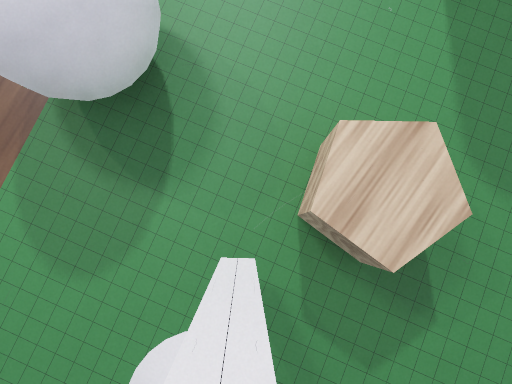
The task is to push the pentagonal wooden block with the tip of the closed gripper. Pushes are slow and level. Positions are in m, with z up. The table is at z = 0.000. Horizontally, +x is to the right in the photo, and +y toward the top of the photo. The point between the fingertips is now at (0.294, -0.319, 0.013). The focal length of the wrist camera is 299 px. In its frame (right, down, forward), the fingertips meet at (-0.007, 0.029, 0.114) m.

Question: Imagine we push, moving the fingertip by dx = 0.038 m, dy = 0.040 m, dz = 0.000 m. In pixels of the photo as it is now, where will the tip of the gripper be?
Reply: (333, 166)

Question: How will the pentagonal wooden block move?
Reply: It slides, and turns clockwise by about 35° (seen from above).
